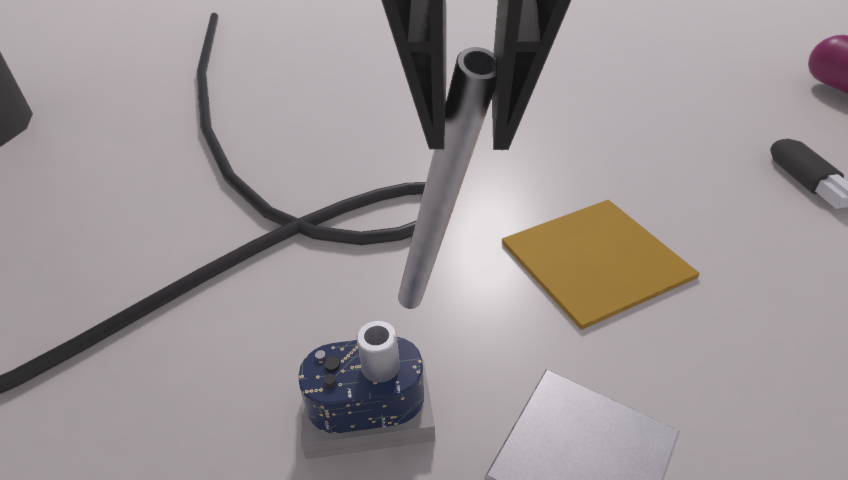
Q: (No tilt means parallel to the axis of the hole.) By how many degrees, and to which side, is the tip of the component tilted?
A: 7° to the left
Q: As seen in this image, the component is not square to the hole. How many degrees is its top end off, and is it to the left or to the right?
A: 7 degrees, to the right
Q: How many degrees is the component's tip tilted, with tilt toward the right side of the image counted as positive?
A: -7°
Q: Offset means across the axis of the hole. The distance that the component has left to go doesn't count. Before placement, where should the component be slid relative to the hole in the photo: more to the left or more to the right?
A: It should be slid more to the left.
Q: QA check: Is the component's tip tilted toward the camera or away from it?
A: The tip is tilted 21° away from the camera.
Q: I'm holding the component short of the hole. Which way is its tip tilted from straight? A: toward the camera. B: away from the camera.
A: B
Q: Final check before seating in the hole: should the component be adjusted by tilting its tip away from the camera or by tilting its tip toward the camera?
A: It should be adjusted by tilting its tip 21° toward the camera.
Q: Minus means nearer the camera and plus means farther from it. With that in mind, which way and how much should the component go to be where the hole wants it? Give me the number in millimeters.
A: -7.7 mm
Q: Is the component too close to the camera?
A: No.
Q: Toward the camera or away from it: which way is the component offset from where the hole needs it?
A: Away
